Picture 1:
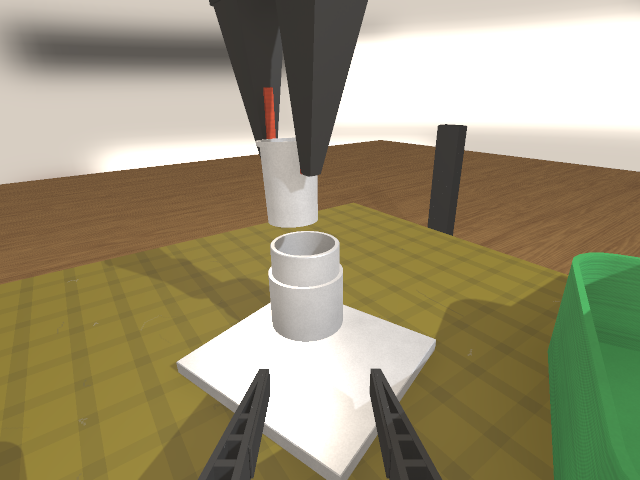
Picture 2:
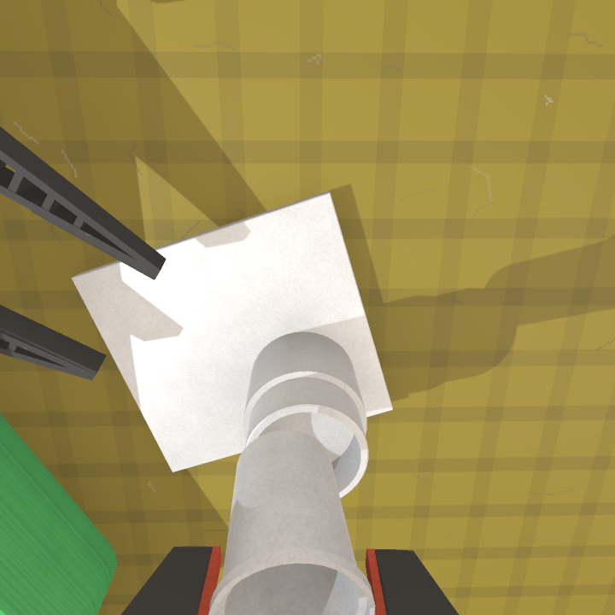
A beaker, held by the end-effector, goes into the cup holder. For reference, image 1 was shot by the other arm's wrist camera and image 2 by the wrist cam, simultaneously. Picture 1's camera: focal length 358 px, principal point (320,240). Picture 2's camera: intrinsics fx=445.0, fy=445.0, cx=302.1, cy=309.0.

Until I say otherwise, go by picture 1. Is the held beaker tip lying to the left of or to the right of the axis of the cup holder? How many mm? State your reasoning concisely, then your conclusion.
Leading end at (293,220), cup holder at (304,243)
Gap along the axis ≈ 16.1 mm
Pushed straight in, it lands at (294,251)
Its miss has a component of 10.3 px to the left
Scale that way ≈ 2.0 px/mm
Offset = 10.3 / 2.0 = 5.2 mm
Final answer: 5.2 mm left

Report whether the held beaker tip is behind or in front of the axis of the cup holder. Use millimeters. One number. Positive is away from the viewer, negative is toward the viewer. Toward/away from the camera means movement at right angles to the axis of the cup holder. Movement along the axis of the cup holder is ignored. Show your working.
Picture 1: leading end at (293,220), cup holder at (304,243)
Picture 2: leading end at (284,469), cup holder at (306,459)
Let g be the gap along the axis, d the offset away from picture 1's camera, and s the offset to the right in picture 1
s ≈ -5.2 mm
In picture 1 it looks 10.9 mm out along the axis: 0.92 g + 0.39 d + 0.01 s = 10.9
In picture 2 it looks -5.6 mm across the axis (right is positive): 0.83 d - 0.56 s = -5.6
Solving: g = 16.3 mm, d = -10.3 mm
Final answer: -10.3

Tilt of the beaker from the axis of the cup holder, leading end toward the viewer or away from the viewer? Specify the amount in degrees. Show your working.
If it were straight, the beaker would be seen about 71° from end-on
It's seen about 74° from end-on
Its rear end leans 74 - 71 = 3° away from the viewer, so its leading end points toward the viewer
Final answer: 3° toward

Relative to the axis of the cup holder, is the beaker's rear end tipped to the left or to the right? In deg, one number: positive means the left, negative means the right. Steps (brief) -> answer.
Leading end at (293,220)
30 mm back along its center line: (289,155)
If it were straight, that would be at (290,155)
The difference has a component of 1.1 px to the left
At about 2.27 px/mm, that's 1.1 / 2.27 = 0.5 mm
Its rear end leans asin(0.5 / 30) = 1° that way, so its leading end points to the right
Final answer: +1
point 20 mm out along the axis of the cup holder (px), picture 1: (303,205)
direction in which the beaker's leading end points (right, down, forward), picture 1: [0.04, 0.94, 0.33]
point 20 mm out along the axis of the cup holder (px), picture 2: (309,512)
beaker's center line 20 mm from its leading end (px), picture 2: (288,538)
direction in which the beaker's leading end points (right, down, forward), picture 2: [-0.08, -0.35, 0.93]
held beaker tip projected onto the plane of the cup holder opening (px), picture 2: (285,430)

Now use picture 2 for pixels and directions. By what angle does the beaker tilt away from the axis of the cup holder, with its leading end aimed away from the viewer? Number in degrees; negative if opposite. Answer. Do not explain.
-1

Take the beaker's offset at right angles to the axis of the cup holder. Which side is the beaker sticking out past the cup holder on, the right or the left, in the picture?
left

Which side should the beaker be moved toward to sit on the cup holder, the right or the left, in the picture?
right
